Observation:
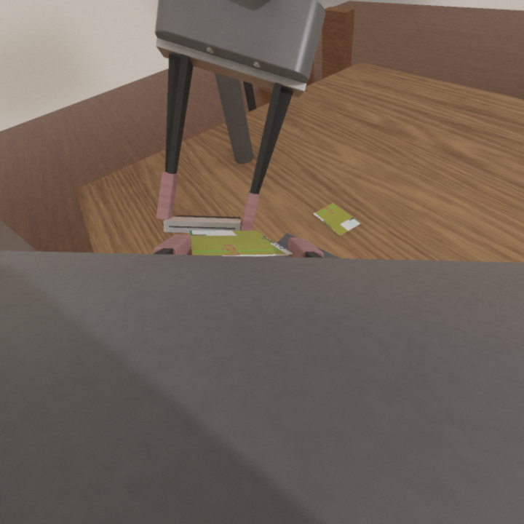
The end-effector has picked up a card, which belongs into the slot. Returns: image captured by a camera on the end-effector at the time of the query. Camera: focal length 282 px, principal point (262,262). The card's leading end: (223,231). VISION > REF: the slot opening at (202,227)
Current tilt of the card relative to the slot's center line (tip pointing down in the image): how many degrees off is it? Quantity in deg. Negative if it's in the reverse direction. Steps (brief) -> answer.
Tip at (223,231)
50 mm back along its center line: (234,242)
If it were straight, that would be at (218,242)
The difference has a component of 1.2 px down in the image
At about 1.54 px/mm, that's 1.2 / 1.54 = 0.8 mm
Its back end leans asin(0.8 / 50) = 1° that way, so its tip points up in the image
Final answer: -1

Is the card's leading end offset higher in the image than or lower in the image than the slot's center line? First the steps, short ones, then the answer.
Tip at (223,231), slot at (202,227)
Gap along the axis ≈ 7.1 mm
Pushed straight in, it lands at (224,229)
Its miss has a component of 2.4 px down in the image
Scale that way ≈ 1.2 px/mm
Offset = 2.4 / 1.2 = 2.0 mm
Final answer: Lower

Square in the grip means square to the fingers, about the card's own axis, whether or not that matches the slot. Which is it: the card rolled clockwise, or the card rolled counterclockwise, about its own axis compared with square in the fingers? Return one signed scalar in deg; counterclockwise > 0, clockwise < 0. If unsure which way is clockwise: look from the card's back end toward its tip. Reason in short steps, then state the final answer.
Across its tip, its midline runs from (191,231) to (254,231)
Square in the fingers, that would run from (191,231) to (254,231)
So it's rolled about 0°
Final answer: 0

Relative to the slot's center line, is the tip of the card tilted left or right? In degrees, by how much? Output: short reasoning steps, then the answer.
Tip at (223,231)
50 mm back along its center line: (234,242)
If it were straight, that would be at (218,242)
The difference has a component of 15.0 px right
At about 1.57 px/mm, that's 15.0 / 1.57 = 9.6 mm
Its back end leans asin(9.6 / 50) = 11° that way, so its tip points left
Final answer: Left, 11°

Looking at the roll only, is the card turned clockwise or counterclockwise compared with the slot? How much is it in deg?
0°
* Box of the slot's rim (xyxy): [169, 225, 234, 229]
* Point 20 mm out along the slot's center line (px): (198,231)
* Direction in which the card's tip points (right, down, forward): [-0.26, -0.26, 0.93]
